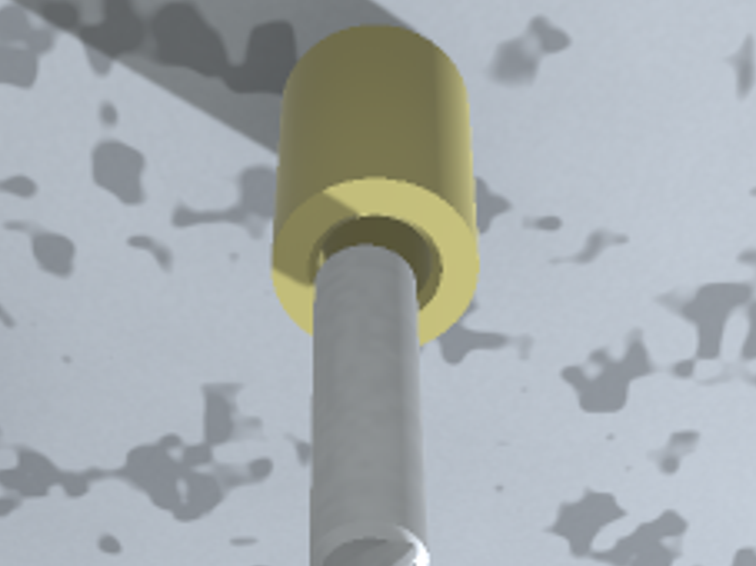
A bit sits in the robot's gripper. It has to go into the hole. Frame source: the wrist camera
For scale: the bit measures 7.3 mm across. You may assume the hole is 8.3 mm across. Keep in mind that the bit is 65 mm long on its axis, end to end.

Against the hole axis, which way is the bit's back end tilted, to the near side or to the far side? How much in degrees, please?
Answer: 0°
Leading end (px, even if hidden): x=365, y=282
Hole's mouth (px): x=375, y=270
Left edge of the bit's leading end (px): x=324, y=282
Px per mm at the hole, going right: 13.8
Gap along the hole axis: 1.5 mm
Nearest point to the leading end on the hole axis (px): x=375, y=283
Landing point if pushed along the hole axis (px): x=365, y=270
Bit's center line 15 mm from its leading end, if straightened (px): x=364, y=419
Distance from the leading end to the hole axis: 0.7 mm
